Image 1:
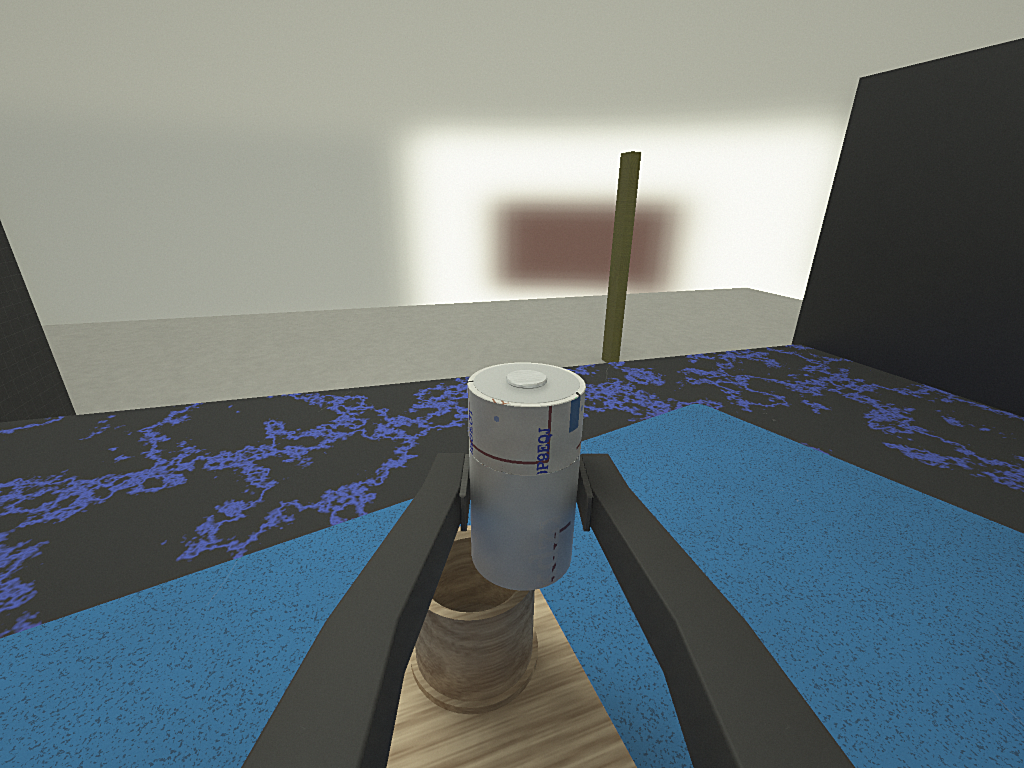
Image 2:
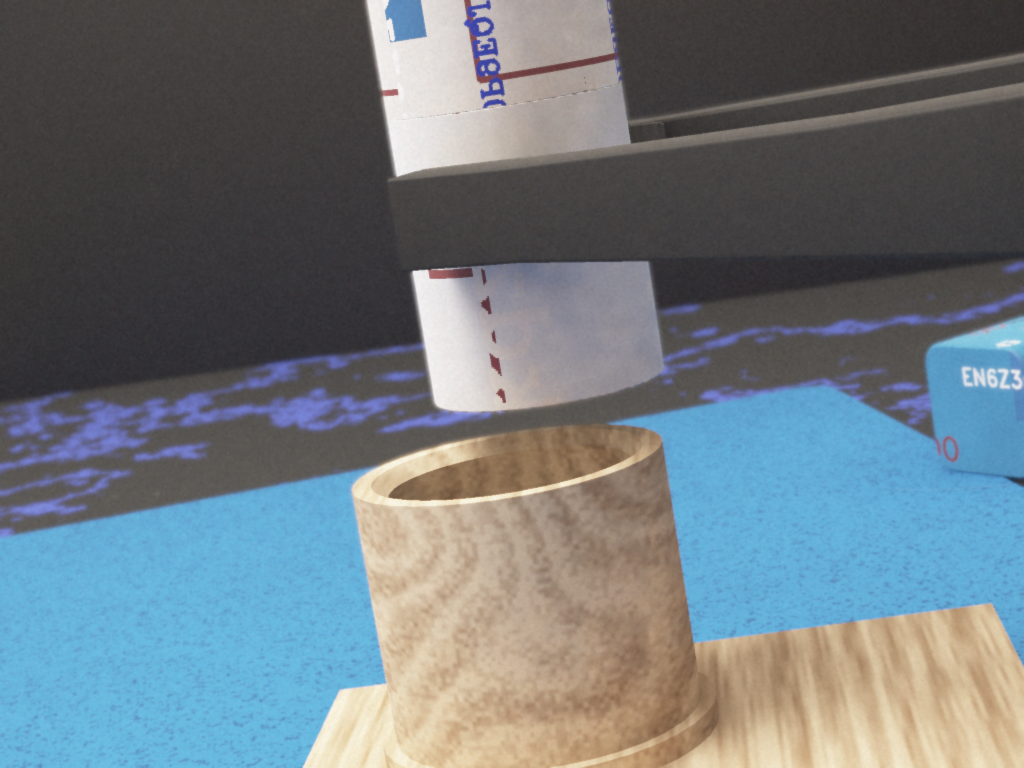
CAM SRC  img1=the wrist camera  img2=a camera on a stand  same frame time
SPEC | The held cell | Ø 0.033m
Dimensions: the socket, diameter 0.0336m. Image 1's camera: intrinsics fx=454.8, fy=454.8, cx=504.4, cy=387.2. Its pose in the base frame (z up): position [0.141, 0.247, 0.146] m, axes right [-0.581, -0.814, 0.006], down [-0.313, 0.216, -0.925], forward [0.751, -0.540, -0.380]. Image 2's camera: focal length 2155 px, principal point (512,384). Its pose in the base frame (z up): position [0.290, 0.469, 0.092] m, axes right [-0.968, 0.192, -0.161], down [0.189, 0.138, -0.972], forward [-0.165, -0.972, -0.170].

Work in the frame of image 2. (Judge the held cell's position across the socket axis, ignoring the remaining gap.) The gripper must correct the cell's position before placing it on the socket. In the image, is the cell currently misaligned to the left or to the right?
To the right

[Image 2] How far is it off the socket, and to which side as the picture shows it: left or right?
8 mm to the right

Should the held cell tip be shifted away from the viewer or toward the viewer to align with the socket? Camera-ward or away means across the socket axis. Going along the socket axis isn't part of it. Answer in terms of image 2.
Toward

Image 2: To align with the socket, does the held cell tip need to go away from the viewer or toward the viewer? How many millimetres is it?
Toward, 14 mm

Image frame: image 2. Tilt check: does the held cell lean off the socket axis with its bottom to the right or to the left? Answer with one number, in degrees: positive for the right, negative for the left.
0

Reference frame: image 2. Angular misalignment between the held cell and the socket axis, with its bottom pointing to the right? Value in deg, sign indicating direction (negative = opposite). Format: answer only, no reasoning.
0
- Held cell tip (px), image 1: (521,552)
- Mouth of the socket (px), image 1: (472,566)
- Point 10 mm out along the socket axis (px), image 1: (471,543)
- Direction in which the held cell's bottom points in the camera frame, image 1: [-0.01, 0.92, 0.38]
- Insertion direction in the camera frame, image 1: [-0.01, 0.92, 0.38]
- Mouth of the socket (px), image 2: (506,462)
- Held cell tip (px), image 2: (549,386)
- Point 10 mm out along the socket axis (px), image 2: (494,391)
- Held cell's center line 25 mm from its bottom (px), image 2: (522,212)
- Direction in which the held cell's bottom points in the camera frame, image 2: [0.16, 0.97, 0.17]
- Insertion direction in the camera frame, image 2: [0.16, 0.97, 0.17]
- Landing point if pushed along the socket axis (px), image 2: (557,433)
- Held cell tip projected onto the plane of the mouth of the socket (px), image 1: (520,568)
